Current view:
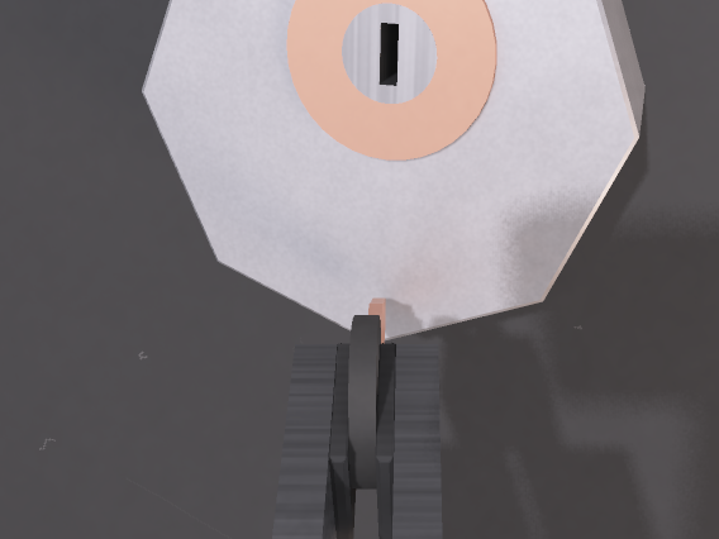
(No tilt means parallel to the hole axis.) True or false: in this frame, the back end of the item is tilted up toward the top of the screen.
True
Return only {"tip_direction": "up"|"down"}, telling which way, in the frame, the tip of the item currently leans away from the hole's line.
{"tip_direction": "down"}
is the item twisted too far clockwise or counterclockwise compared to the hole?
counterclockwise
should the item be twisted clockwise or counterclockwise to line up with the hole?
clockwise
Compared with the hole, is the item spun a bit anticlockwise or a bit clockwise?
anticlockwise
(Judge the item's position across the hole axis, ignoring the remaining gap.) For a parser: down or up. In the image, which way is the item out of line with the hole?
down
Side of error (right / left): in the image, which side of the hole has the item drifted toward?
Left
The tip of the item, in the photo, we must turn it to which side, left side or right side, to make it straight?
right
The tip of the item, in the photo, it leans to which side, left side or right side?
left
